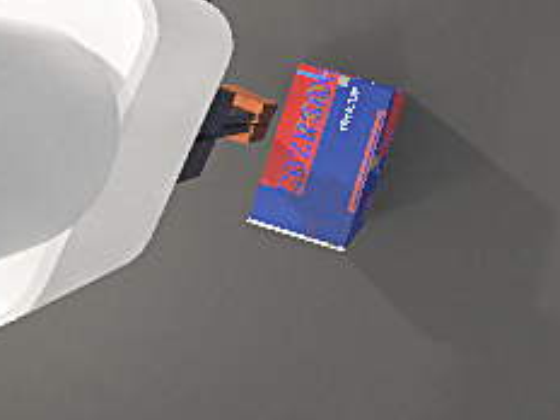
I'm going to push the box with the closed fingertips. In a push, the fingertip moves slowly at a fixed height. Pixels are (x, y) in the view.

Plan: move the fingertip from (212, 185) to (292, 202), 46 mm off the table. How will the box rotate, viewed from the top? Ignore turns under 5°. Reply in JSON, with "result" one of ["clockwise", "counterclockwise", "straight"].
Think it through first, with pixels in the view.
In the view, it goes mostly right.
The center of mass is at (335, 149). Projected to the push's height, it's at (329, 151).
The push's line passes below the center of mass.
Pushing right, below the center of mass, turns it counterclockwise.
Answer: {"result": "counterclockwise"}
